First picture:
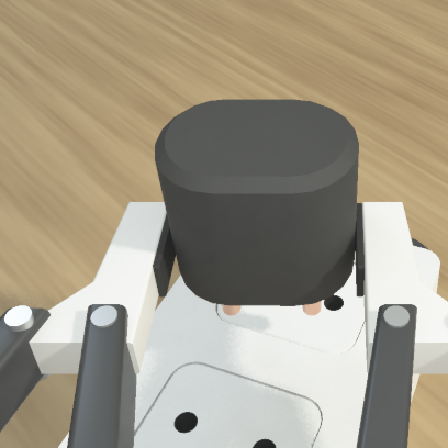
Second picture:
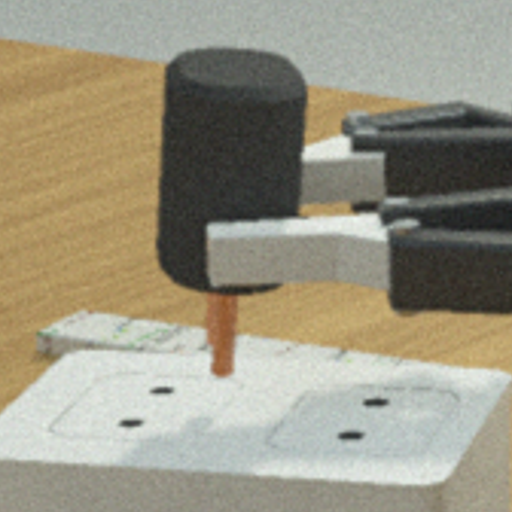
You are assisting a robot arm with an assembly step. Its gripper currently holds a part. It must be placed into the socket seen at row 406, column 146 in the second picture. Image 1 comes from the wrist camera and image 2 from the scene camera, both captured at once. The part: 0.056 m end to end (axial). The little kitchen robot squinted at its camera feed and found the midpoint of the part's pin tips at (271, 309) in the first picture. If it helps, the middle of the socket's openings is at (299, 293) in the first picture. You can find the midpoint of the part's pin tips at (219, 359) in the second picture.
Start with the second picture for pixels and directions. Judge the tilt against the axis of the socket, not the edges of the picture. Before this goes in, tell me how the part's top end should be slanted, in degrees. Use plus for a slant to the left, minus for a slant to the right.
+6°

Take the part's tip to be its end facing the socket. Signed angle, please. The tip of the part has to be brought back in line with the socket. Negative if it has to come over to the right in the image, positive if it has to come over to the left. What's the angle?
-6°

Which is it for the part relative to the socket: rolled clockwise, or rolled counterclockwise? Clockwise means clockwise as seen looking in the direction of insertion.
counterclockwise

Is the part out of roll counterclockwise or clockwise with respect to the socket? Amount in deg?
counterclockwise, 20°

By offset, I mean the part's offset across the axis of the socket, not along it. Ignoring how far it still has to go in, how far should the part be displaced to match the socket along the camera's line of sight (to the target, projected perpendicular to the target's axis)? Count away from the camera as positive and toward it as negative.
+5 mm
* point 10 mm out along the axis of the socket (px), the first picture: (298, 266)
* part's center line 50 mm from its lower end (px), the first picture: (258, 158)
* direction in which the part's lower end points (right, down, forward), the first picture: [-0.01, 0.73, 0.68]
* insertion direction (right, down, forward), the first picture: [0.00, 0.80, 0.61]
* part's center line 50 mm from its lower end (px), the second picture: (234, 99)
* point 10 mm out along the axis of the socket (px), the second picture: (144, 357)
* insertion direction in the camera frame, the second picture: [0.06, 0.92, 0.40]
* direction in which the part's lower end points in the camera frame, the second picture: [-0.03, 0.92, 0.39]
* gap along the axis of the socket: 11 mm
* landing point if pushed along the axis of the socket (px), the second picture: (221, 412)
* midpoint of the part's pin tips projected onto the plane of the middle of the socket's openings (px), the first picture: (274, 337)
